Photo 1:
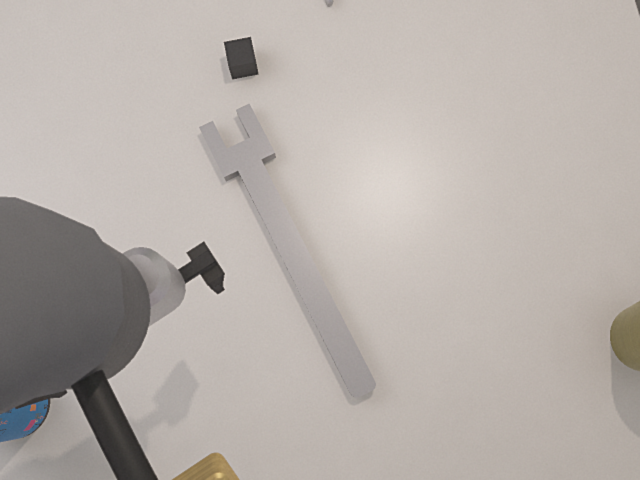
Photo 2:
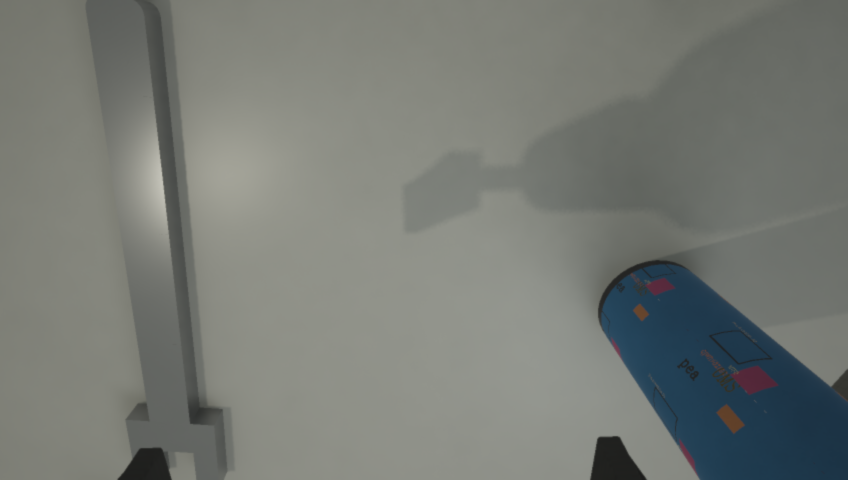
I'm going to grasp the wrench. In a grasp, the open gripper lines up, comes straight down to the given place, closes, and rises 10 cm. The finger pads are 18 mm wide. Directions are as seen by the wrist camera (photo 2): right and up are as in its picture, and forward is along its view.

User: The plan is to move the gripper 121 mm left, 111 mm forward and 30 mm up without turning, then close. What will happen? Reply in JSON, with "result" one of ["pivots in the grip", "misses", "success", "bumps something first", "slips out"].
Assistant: {"result": "success"}

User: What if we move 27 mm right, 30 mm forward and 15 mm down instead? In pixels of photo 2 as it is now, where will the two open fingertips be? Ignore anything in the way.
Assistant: [310, 475] and [642, 466]

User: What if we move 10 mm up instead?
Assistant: [172, 437] and [591, 427]
